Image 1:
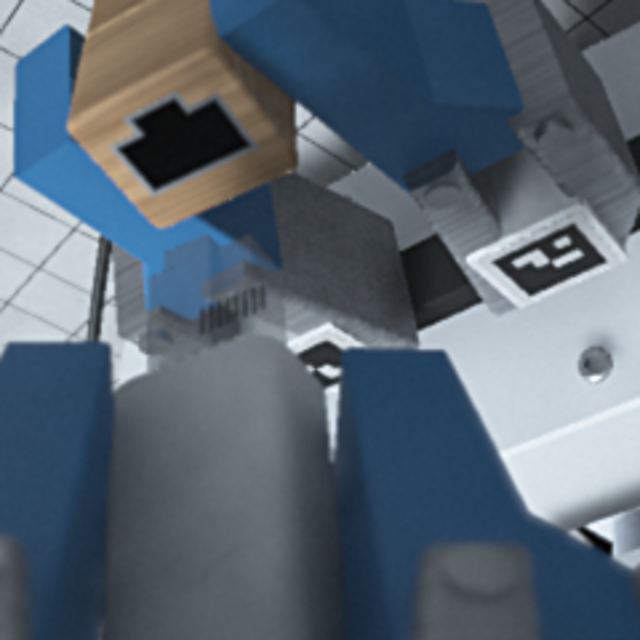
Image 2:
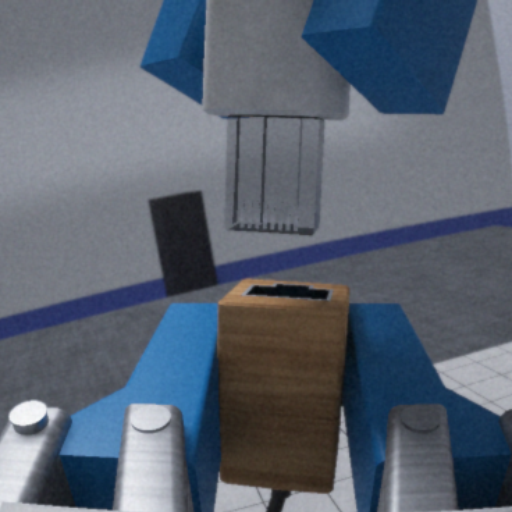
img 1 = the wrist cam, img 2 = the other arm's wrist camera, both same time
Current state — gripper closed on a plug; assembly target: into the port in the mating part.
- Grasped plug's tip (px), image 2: (273, 229)
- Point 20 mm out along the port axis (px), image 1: (174, 285)

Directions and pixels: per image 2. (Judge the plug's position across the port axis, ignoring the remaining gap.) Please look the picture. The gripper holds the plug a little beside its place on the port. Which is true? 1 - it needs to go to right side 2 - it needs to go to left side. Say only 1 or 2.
1

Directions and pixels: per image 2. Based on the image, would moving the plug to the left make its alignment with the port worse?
Yes

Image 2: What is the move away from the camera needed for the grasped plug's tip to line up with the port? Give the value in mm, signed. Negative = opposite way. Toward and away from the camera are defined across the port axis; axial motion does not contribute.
8.3
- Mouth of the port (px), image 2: (288, 292)
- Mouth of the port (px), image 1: (183, 146)
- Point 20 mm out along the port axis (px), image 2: (293, 159)
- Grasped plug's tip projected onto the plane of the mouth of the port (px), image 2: (271, 305)
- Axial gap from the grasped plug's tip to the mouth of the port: 10.4 mm
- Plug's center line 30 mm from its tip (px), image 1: (222, 537)

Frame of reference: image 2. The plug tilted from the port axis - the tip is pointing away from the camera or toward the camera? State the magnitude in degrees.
Away, 3°

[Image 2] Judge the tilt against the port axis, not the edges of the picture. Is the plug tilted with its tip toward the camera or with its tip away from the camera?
It's tilted 3° with its tip away from the camera.

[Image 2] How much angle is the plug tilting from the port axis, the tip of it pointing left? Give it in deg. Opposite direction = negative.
0

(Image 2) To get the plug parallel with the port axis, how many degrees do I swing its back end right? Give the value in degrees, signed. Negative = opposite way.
0
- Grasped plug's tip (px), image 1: (215, 273)
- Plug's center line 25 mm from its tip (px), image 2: (280, 41)
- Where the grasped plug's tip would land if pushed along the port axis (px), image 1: (217, 205)
